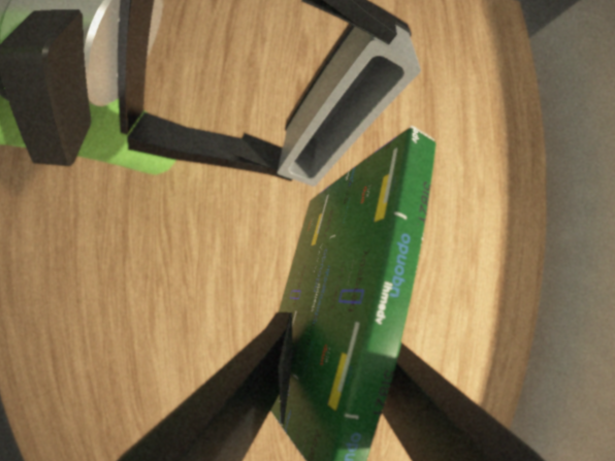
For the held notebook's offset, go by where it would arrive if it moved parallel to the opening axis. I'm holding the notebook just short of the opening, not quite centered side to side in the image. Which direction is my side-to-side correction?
Leftward.
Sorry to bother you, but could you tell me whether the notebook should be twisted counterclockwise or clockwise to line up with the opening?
Clockwise
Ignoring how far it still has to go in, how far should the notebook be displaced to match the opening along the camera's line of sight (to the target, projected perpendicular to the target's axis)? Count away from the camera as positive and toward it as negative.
+7.4 mm
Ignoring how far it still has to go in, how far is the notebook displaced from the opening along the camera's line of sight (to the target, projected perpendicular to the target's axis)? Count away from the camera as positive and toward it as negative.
-7.4 mm
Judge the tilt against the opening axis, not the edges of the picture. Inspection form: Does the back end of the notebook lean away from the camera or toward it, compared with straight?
The back end leans 13° away from the camera.
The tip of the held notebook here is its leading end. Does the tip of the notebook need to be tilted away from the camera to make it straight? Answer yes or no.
yes
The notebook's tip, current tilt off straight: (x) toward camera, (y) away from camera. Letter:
x
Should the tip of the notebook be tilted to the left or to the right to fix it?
The tip should be tilted to the left.
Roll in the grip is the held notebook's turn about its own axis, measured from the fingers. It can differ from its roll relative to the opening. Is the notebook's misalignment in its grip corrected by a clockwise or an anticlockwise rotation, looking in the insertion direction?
Anticlockwise
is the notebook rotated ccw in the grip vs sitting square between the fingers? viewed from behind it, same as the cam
no
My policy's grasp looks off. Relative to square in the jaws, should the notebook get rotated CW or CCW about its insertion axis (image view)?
CCW
